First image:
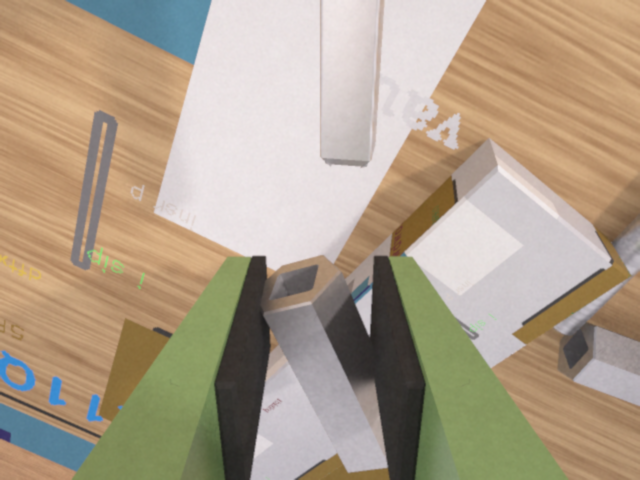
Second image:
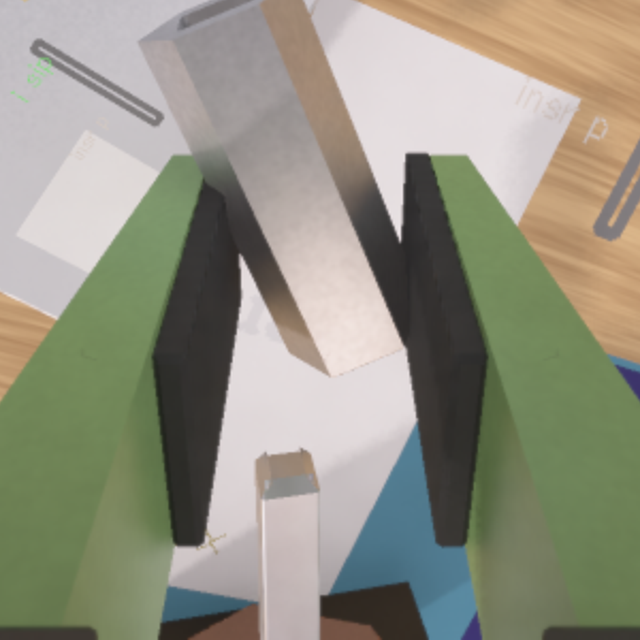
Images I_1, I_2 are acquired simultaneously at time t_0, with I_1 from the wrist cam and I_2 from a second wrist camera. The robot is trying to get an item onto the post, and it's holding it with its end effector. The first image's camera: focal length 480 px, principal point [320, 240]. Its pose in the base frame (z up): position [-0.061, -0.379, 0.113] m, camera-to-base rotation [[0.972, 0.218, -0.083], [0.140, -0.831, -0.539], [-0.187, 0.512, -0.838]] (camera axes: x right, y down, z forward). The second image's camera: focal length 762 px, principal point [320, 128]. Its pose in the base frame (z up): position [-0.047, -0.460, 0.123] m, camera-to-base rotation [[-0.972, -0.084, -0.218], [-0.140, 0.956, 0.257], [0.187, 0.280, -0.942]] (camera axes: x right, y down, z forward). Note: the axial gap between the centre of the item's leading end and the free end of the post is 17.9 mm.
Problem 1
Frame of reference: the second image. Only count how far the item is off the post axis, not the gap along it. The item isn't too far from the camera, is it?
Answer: No, it isn't.

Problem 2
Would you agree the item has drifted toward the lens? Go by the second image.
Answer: Yes

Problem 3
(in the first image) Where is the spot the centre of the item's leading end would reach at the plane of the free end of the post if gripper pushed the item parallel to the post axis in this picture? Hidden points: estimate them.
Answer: [290, 165]

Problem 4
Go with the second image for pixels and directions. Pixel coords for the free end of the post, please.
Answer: [286, 464]

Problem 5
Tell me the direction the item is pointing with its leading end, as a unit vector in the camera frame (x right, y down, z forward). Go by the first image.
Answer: [-0.36, -0.83, -0.42]

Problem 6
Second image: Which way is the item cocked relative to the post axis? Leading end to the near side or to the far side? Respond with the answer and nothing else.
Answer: far side

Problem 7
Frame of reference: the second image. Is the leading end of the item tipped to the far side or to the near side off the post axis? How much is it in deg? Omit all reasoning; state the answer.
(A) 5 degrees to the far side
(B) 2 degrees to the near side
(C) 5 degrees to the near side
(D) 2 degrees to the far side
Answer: A

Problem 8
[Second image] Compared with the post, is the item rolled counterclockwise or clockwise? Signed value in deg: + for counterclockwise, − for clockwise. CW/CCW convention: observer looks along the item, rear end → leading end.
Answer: -4

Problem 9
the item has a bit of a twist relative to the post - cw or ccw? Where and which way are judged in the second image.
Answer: cw

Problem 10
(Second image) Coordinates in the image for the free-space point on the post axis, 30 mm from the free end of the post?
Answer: [282, 206]

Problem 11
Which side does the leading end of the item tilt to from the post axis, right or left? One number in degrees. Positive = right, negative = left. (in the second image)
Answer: 21

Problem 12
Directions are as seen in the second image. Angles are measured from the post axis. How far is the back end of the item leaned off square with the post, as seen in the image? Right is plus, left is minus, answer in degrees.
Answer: -21°

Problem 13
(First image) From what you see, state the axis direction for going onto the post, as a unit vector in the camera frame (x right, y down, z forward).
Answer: [0.00, -0.85, -0.52]

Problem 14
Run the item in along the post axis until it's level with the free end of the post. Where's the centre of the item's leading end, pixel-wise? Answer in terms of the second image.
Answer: [354, 477]

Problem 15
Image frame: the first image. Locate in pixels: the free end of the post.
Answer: [348, 160]

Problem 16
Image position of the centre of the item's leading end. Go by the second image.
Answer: [356, 327]

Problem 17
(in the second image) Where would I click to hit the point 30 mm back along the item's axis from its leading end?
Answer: [235, 54]

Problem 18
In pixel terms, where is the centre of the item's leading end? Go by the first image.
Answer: [294, 281]

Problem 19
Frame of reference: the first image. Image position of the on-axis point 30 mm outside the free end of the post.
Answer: [342, 335]
